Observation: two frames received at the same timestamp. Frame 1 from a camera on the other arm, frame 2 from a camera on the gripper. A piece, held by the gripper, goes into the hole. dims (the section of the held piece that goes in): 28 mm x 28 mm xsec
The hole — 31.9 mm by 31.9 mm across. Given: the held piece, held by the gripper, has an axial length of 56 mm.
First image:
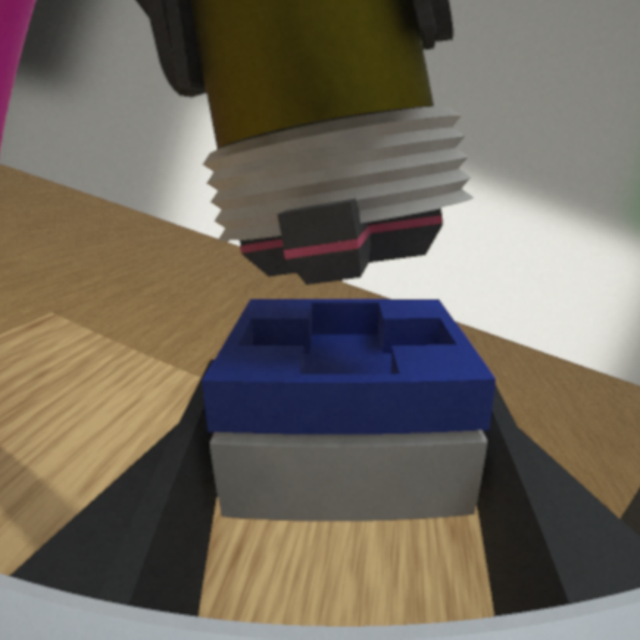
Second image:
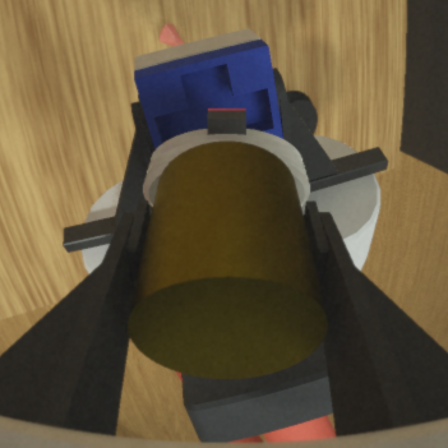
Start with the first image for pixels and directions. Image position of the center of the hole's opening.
[347, 331]
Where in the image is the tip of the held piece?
[348, 261]
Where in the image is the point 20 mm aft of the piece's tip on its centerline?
[323, 121]
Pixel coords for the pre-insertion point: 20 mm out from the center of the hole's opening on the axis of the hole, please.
[347, 201]
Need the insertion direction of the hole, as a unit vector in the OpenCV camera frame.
[0.00, 0.97, 0.25]
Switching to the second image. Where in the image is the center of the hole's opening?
[215, 122]
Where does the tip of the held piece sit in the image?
[226, 152]
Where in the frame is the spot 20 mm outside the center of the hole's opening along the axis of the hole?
[229, 157]
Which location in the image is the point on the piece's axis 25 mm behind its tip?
[226, 212]
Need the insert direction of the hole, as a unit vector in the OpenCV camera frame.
[-0.15, -0.45, 0.88]
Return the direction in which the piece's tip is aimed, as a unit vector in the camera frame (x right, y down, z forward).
[0.03, -0.48, 0.88]
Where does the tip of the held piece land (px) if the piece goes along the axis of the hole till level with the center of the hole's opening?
[218, 132]
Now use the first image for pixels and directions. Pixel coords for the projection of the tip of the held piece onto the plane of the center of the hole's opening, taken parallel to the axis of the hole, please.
[348, 338]
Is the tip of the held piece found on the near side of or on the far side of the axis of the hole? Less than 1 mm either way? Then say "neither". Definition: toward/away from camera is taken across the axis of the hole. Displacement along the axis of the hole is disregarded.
Near side
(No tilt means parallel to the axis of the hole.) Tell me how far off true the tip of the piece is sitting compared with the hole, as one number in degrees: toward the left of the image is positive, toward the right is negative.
-10.3°
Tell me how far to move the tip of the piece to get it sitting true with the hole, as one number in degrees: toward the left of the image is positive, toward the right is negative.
10.3°
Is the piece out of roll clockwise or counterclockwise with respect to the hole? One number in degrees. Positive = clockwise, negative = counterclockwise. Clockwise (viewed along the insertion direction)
11.3
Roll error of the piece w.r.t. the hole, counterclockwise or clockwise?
Clockwise
